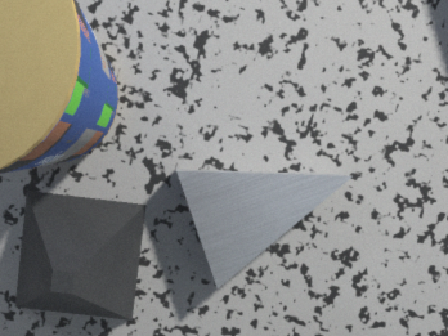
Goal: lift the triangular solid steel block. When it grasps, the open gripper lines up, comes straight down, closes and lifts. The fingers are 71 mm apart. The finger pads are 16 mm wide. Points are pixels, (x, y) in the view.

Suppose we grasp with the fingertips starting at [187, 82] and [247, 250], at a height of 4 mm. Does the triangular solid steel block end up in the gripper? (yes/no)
no
